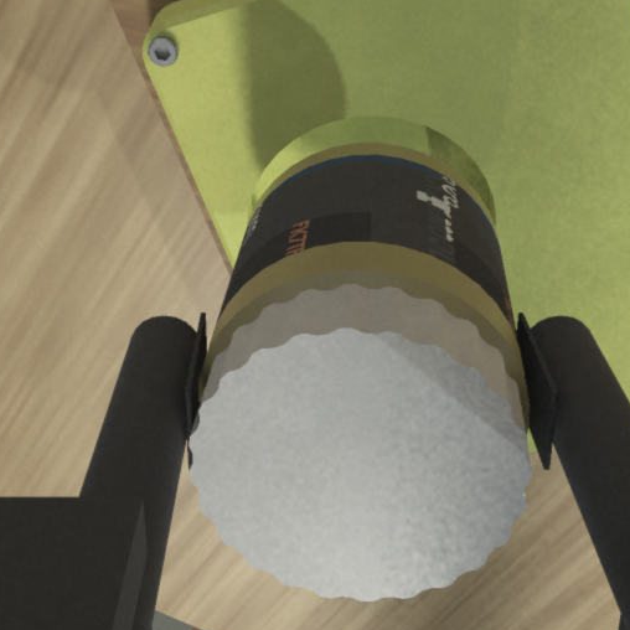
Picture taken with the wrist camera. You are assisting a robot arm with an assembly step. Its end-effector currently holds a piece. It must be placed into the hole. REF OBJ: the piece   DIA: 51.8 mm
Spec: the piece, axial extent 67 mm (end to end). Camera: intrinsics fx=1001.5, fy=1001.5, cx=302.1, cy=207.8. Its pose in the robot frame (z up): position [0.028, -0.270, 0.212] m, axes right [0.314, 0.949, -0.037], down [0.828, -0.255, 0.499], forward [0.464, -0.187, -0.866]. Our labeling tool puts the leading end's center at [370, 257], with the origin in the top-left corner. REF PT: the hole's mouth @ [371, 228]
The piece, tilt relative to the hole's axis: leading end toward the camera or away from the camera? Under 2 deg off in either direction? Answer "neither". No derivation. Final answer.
away

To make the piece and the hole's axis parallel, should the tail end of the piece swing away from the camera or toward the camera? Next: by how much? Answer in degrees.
5 deg away

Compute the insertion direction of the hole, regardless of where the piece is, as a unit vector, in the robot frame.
[0.00, 0.00, -1.00]

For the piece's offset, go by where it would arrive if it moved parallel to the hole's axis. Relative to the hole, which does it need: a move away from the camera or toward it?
away

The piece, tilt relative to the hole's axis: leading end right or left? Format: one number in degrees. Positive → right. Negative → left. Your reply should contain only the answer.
3

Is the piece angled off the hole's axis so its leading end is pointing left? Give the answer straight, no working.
no

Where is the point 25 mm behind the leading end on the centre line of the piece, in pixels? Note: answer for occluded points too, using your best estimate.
[366, 322]

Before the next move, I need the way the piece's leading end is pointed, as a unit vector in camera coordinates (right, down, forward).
[0.09, -0.42, 0.90]

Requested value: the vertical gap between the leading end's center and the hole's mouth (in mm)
20.1

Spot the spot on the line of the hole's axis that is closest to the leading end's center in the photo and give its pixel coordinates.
[373, 279]

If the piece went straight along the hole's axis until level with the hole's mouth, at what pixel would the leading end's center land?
[368, 208]
